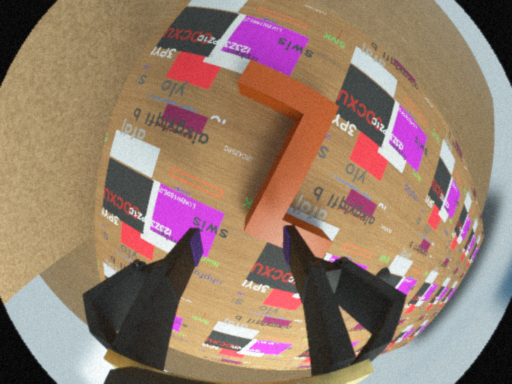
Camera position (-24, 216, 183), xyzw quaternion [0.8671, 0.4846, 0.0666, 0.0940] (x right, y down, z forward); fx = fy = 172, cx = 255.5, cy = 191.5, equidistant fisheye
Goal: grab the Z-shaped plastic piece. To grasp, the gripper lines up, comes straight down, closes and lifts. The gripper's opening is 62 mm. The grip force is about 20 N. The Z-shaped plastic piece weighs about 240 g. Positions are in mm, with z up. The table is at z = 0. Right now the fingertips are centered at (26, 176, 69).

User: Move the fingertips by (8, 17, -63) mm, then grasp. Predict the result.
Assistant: A finger hits the Z-shaped plastic piece on the way in.

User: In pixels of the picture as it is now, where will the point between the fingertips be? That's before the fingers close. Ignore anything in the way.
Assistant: (262, 210)

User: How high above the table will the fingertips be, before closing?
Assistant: 7 mm
